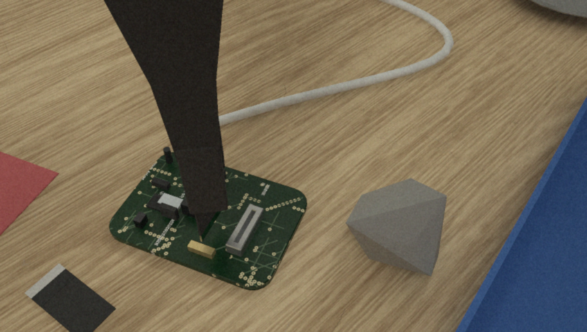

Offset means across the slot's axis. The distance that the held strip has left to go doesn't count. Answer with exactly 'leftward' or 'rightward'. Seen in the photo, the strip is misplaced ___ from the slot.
leftward
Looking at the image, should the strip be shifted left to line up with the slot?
No
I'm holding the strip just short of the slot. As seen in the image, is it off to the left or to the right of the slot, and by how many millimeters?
To the left, 13 mm
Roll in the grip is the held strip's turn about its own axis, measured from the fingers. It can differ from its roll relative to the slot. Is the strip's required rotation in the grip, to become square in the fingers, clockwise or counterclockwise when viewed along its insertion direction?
Counterclockwise
